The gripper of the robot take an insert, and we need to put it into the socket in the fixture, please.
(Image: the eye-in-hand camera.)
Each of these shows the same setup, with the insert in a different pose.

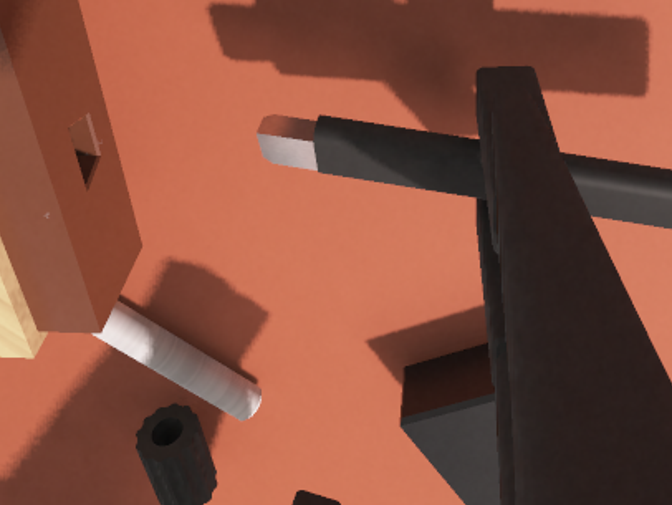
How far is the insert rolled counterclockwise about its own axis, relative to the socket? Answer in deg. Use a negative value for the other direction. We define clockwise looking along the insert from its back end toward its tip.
23
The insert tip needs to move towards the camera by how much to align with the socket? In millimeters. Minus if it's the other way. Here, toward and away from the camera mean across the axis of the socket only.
4.3
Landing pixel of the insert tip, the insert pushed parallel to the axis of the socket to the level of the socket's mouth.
(101, 131)
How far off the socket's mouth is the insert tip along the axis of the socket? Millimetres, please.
24.9 mm

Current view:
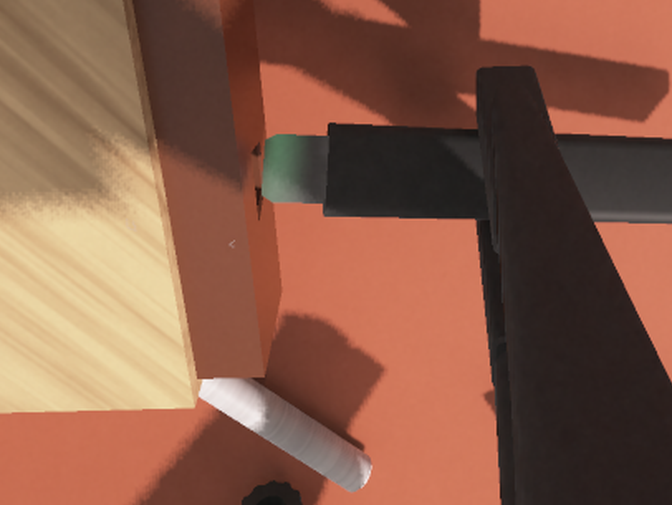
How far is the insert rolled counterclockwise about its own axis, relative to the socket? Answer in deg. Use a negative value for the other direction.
-31
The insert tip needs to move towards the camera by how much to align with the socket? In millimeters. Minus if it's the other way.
-3.8
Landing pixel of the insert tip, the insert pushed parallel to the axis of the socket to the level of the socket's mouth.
(253, 167)
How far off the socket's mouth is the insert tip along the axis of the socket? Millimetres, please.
1.3 mm
